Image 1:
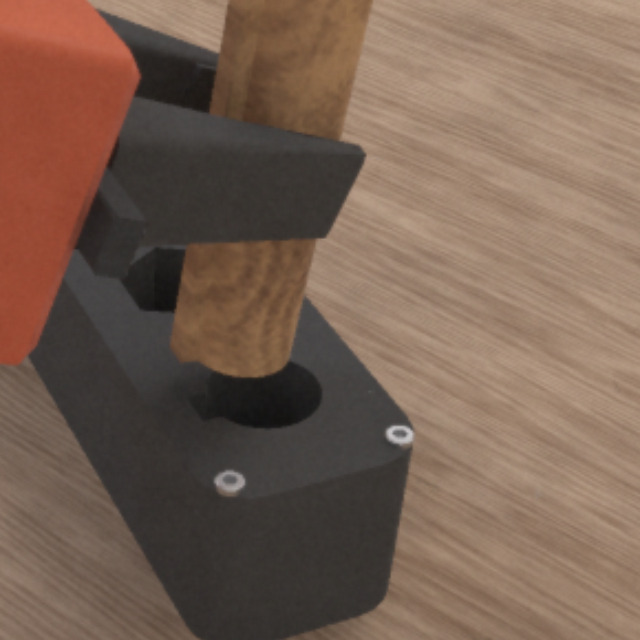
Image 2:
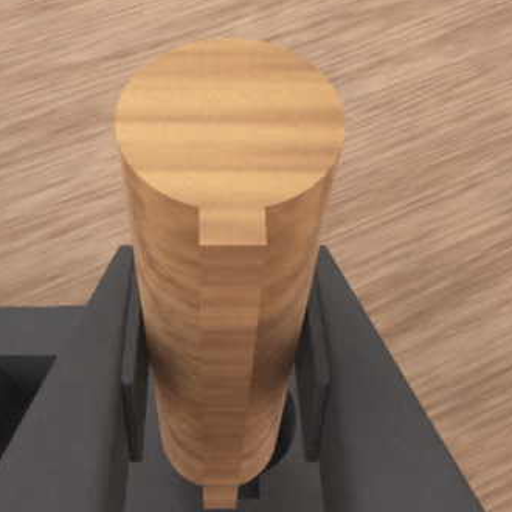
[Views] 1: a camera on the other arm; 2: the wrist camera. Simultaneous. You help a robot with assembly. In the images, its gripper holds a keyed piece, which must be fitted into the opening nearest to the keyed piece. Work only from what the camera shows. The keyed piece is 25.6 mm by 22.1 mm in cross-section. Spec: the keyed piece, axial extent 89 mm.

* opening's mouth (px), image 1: [263, 391]
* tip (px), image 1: [237, 346]
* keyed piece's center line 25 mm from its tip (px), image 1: [259, 242]
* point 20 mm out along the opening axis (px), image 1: [269, 314]
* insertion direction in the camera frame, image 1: [0.01, 0.71, 0.71]
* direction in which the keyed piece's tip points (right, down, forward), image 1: [-0.11, 0.73, 0.68]
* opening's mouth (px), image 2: [235, 415]
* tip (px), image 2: [218, 429]
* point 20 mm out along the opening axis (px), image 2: [237, 391]
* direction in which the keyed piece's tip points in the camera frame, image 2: [0.00, 0.58, 0.81]
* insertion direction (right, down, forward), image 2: [0.01, 0.47, 0.88]
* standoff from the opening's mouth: 11 mm
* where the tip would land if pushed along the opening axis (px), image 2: [218, 440]
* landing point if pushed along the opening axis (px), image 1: [235, 387]
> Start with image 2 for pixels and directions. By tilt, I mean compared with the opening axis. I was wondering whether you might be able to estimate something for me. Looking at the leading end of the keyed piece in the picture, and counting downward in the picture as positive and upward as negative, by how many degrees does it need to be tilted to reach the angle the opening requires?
-7°
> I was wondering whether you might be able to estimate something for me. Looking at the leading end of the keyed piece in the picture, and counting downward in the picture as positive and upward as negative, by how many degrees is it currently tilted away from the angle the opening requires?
+7°
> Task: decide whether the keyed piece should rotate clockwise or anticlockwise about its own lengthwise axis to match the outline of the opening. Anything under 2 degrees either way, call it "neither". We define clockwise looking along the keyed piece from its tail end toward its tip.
neither
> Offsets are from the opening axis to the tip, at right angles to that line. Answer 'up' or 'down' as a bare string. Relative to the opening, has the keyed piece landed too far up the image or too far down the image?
down
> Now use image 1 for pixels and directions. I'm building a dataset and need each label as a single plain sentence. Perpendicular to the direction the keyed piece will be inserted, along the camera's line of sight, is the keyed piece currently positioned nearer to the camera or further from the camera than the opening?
It is positioned further from the camera.
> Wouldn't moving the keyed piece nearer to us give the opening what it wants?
Yes
